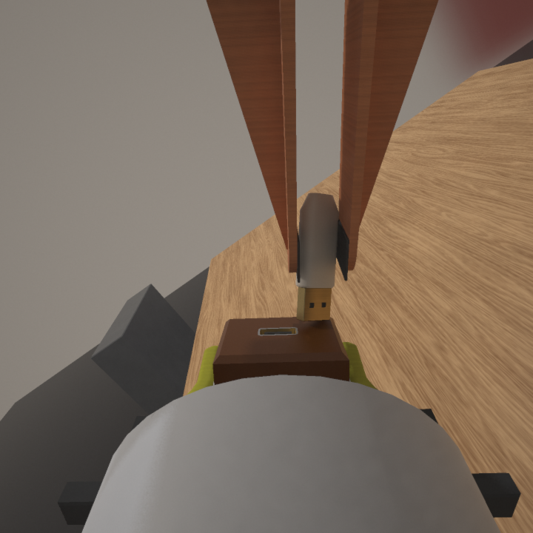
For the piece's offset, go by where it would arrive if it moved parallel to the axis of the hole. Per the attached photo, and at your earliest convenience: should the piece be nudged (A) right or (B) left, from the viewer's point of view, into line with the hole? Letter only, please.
B

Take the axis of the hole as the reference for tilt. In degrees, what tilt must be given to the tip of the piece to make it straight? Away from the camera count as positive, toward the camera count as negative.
+12°

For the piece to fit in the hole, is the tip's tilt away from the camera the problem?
No

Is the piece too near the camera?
No

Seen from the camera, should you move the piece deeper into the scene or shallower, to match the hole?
Shallower

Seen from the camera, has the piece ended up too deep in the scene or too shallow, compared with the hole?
Too deep

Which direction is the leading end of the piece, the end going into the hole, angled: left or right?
left

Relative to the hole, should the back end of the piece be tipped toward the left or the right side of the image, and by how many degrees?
Toward the left side, 5 degrees

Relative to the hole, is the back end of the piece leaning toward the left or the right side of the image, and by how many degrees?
Toward the right side, 5 degrees
